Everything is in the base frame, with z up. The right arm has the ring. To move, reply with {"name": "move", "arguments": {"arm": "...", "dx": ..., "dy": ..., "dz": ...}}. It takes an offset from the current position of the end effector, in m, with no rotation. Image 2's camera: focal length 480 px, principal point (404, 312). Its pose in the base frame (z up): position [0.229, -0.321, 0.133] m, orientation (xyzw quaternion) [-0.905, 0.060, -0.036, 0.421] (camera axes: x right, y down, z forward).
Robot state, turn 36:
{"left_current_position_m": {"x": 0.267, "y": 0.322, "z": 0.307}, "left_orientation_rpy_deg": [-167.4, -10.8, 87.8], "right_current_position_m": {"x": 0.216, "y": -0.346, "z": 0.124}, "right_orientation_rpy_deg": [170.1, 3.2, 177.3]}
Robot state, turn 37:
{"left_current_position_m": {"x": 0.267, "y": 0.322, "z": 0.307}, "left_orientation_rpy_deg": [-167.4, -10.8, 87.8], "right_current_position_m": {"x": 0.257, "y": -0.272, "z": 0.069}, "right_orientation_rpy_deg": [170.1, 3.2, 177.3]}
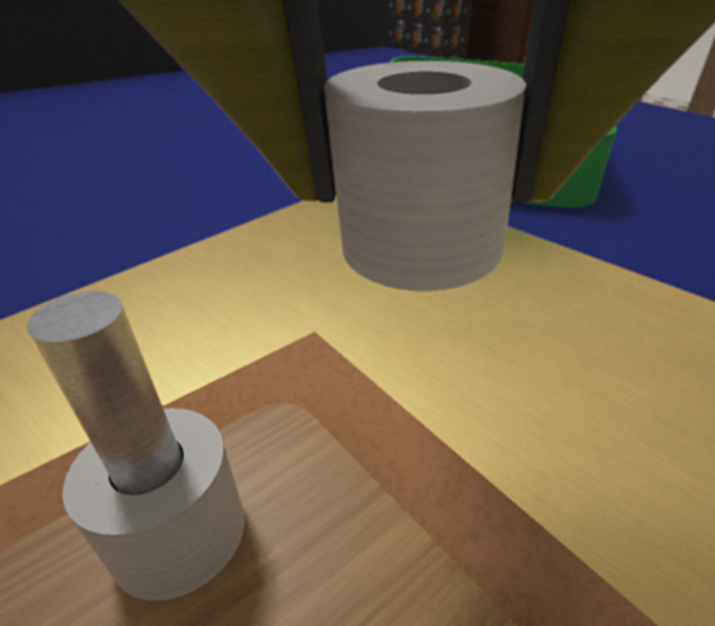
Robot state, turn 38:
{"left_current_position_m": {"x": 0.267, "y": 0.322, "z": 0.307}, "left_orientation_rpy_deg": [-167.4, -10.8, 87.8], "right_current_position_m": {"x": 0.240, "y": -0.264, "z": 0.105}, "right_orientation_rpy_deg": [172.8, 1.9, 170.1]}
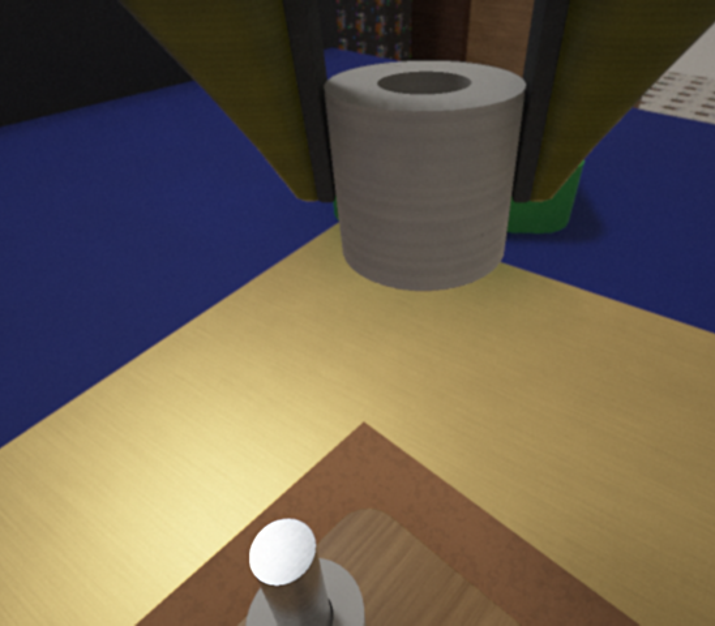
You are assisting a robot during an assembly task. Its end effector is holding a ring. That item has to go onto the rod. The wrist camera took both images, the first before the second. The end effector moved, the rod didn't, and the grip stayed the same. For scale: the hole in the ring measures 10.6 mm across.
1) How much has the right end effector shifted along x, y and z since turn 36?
{"x": 0.024, "y": 0.082, "z": -0.019}
